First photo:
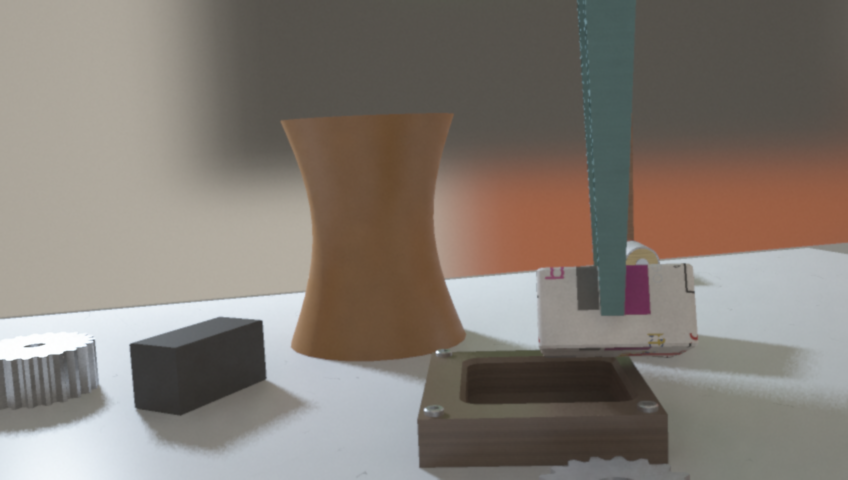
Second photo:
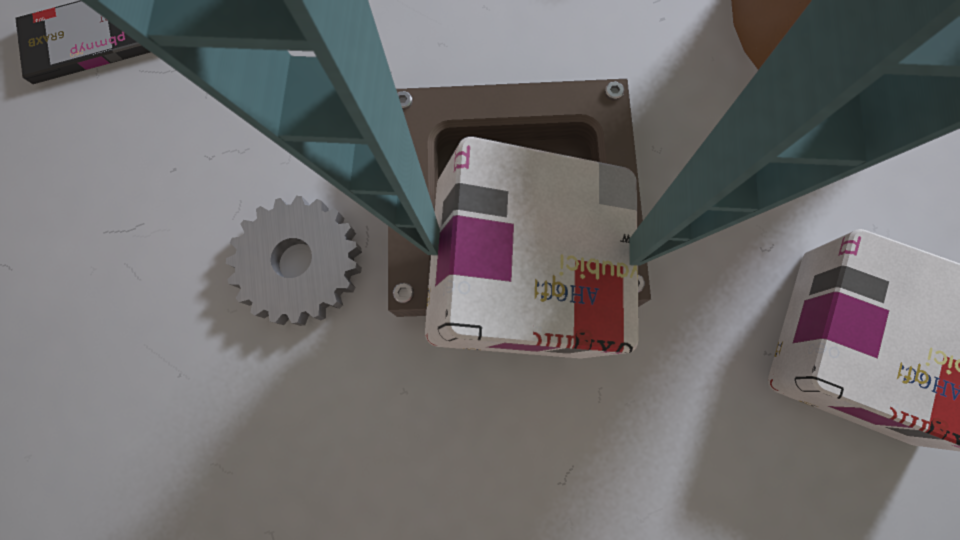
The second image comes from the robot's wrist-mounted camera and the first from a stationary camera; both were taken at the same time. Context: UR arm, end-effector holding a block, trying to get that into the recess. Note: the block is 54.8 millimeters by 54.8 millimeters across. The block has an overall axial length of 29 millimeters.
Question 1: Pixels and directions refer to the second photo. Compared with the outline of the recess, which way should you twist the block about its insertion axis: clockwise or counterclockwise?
Twist it counterclockwise.
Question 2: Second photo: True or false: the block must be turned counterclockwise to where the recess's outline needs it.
True
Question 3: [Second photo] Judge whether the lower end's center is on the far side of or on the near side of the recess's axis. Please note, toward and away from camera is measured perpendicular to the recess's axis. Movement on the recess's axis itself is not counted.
Near side
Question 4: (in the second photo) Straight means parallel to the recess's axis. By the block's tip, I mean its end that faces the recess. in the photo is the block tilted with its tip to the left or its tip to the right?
left
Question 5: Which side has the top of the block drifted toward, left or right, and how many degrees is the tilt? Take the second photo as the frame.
Right, 18°
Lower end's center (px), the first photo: [614, 352]
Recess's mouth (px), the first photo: [543, 377]
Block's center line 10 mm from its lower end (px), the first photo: [612, 325]
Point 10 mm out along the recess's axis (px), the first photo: [542, 351]
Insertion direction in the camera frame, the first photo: [0.04, 0.99, 0.12]
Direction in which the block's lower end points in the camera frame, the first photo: [0.00, 0.98, -0.20]
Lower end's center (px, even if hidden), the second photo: [514, 267]
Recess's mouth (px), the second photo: [519, 199]
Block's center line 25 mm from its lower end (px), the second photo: [545, 247]
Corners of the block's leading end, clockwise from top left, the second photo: [440, 176], [589, 202], [587, 356], [426, 342]
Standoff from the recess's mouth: 10 mm
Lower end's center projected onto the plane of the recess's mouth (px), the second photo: [513, 273]
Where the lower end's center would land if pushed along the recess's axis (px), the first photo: [614, 378]
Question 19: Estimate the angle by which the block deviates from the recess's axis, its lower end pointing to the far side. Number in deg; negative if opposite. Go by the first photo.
-19
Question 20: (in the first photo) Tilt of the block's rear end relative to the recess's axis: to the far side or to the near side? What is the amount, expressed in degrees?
Far side, 19 degrees
